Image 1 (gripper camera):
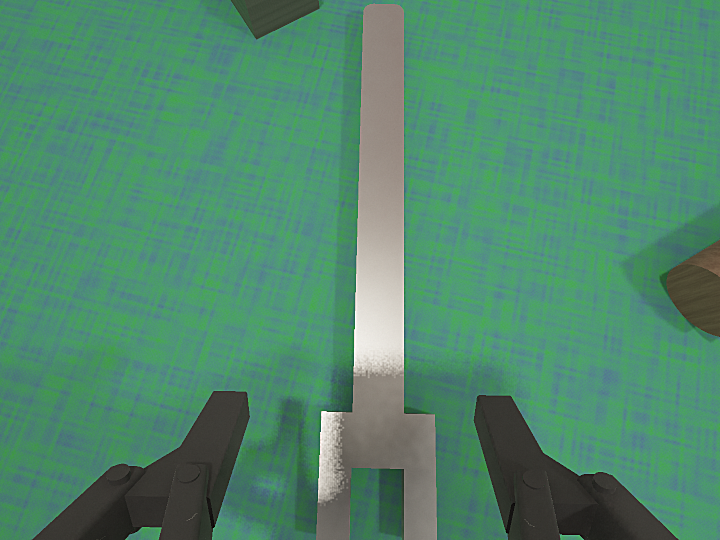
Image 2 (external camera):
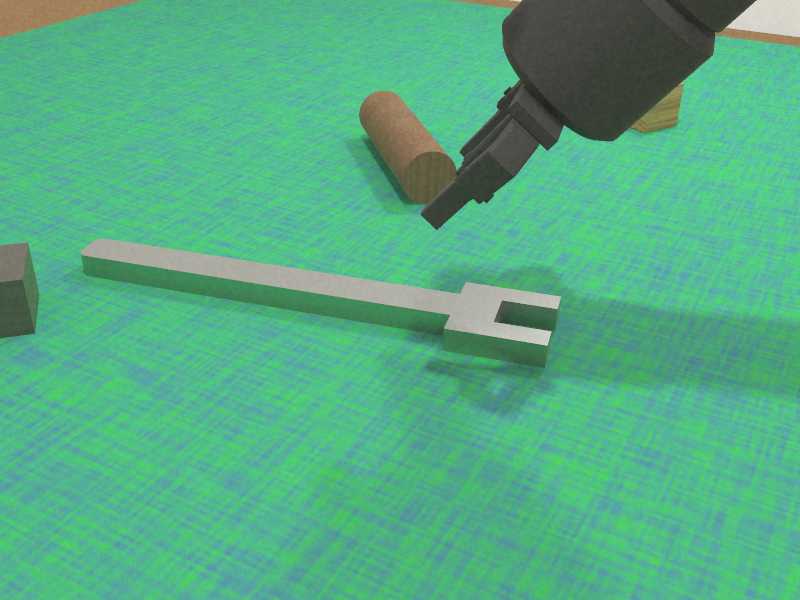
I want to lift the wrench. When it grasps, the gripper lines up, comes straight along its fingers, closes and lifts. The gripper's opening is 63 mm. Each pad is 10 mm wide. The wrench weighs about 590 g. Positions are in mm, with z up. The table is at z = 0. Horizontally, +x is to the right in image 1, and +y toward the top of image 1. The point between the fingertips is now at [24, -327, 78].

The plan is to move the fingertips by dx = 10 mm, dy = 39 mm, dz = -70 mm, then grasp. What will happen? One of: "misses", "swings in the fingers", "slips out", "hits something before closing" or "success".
success
